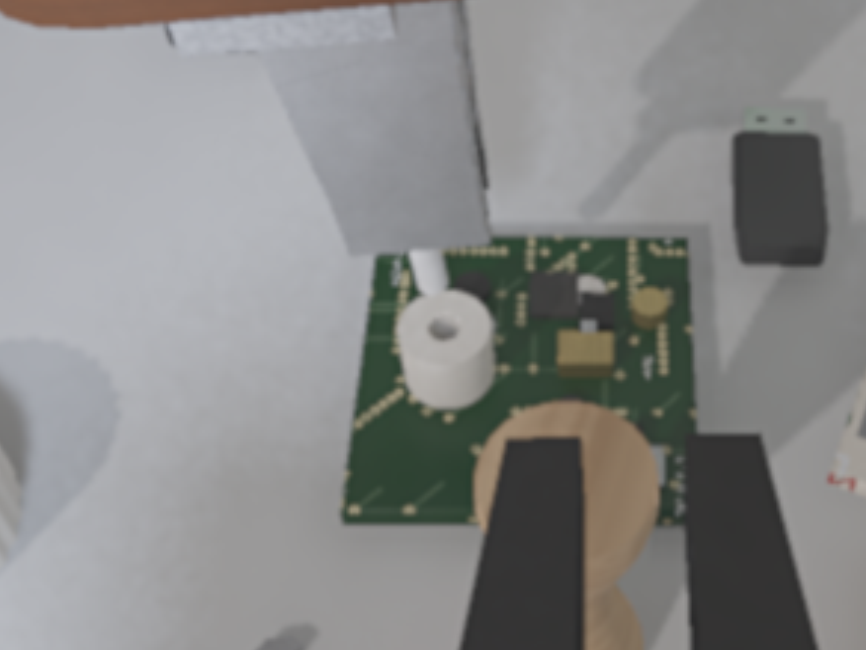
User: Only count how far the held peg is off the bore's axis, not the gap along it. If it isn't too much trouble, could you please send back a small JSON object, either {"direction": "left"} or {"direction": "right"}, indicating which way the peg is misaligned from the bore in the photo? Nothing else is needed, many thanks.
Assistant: {"direction": "left"}
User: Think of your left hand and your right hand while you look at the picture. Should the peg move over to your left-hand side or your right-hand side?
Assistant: It should move over to the right-hand side.
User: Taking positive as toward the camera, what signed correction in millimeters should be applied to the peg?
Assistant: +4 mm
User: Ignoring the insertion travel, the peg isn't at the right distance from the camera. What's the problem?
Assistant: It's too far from the camera.
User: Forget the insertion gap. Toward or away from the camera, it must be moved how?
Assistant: Toward the camera
